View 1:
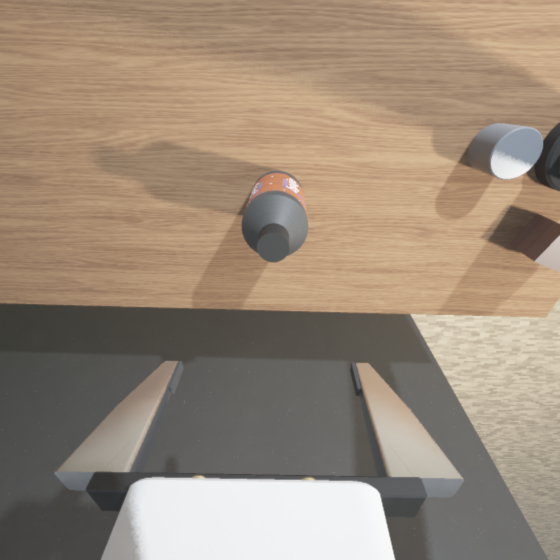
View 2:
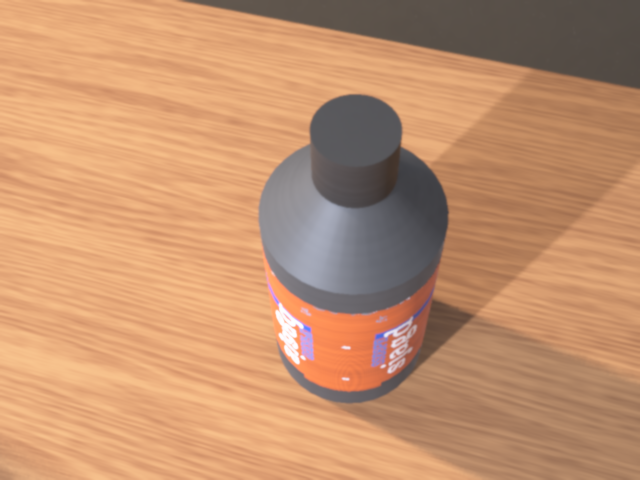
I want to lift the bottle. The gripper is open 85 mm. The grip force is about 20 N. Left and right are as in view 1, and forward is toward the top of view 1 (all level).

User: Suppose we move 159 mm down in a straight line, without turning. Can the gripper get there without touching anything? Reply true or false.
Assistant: true
